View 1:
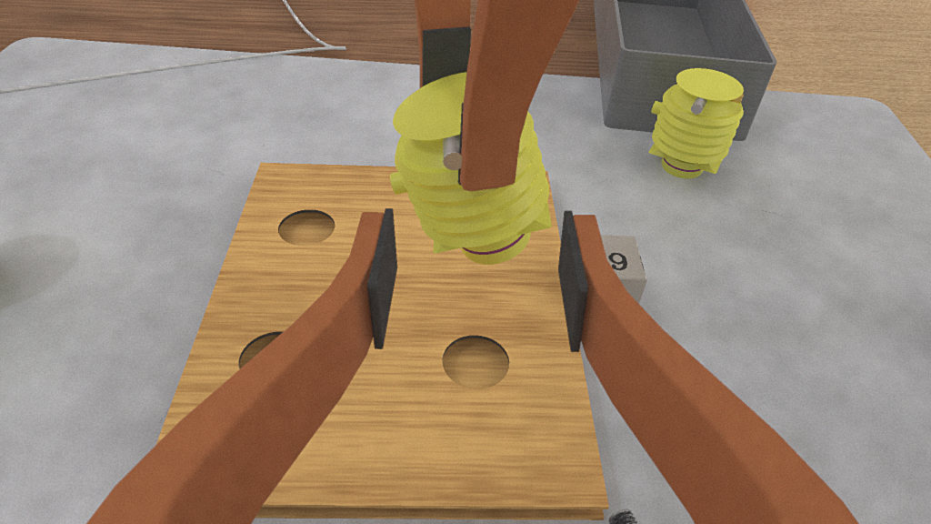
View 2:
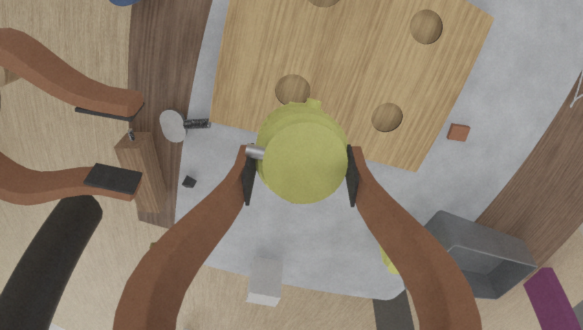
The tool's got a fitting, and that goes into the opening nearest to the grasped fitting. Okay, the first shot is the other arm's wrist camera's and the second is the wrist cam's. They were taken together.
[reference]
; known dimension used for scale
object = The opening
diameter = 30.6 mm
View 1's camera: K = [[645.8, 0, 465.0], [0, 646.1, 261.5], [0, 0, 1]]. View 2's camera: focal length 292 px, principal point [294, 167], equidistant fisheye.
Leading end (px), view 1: [496, 240]
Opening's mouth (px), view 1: [475, 361]
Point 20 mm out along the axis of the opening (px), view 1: [478, 332]
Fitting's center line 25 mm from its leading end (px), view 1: [479, 190]
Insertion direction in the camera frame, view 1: [-0.05, 0.72, 0.69]
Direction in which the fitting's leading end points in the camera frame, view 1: [0.27, 0.70, 0.65]
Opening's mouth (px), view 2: [292, 90]
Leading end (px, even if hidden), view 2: [295, 136]
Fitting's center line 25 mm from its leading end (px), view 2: [298, 145]
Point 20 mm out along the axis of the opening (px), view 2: [291, 99]
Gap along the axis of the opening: 69 mm
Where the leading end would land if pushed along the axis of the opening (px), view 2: [297, 96]
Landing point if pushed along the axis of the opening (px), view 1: [484, 352]
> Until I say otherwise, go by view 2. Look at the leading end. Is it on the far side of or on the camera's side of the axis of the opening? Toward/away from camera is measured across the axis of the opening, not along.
Far side
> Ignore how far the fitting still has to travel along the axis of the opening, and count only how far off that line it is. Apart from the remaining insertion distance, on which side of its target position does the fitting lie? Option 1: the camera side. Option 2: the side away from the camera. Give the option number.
2
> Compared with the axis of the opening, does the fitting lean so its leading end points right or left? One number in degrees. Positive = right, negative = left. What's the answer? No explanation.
-5
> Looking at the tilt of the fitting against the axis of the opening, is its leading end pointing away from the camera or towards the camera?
Away
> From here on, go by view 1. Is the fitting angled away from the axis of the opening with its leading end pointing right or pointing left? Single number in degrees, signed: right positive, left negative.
+19
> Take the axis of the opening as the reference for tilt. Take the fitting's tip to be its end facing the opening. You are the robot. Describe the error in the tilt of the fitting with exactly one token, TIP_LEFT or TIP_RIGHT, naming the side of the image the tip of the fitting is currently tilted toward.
TIP_RIGHT
